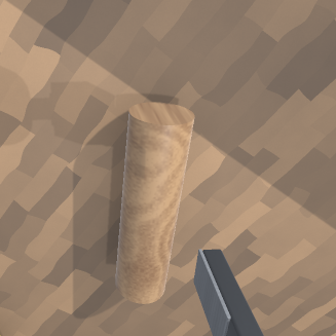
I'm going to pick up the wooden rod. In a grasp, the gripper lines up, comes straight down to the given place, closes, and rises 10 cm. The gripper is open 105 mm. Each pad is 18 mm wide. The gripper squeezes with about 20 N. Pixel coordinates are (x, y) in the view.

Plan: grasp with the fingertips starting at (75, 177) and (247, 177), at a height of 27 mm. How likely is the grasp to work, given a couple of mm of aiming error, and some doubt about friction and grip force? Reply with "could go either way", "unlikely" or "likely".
could go either way
